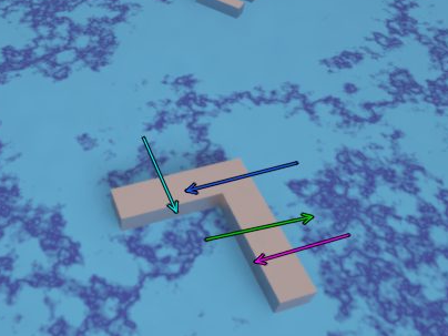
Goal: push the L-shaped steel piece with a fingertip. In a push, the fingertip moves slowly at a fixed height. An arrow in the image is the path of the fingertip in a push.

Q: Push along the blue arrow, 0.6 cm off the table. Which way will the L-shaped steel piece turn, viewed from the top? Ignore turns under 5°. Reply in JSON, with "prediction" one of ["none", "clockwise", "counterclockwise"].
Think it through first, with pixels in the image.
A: The push goes from [296, 163] to [186, 190].
In the image, it goes mostly left.
The center of mass is at [217, 216].
The push's line passes above the center of mass.
Pushing left, above the center of mass, turns it counterclockwise.
Answer: {"prediction": "counterclockwise"}
